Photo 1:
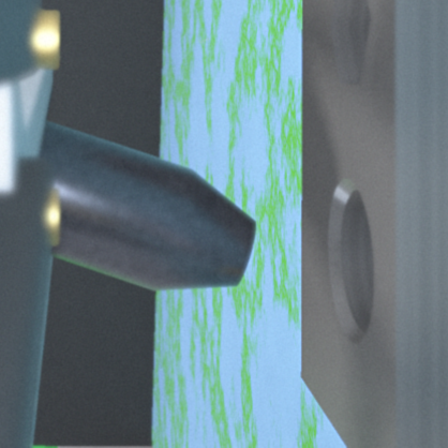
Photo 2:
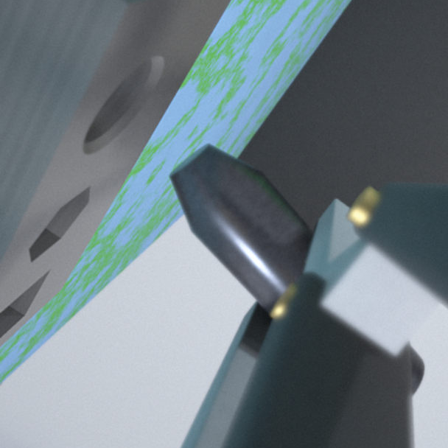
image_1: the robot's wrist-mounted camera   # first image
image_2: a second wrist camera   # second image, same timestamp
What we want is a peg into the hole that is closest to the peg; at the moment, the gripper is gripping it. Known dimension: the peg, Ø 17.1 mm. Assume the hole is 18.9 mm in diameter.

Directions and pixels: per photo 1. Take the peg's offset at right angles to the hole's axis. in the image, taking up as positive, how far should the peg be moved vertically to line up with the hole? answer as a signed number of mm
-0.7 mm
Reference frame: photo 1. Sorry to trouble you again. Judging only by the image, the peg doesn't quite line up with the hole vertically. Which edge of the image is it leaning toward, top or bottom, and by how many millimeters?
Top, 0.7 mm
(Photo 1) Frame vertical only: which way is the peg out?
Toward the top
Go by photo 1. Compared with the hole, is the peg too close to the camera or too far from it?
Too close
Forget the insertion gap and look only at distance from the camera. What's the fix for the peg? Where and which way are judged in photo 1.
Move it away from the camera.
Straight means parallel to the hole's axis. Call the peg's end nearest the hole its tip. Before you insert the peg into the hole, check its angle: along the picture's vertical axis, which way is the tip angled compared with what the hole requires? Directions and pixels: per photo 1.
Down
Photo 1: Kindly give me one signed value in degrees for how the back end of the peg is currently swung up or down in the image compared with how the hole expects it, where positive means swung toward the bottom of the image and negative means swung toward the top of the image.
-18°
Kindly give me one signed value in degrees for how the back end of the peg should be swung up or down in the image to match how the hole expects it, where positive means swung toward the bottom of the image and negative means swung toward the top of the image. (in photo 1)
+18°
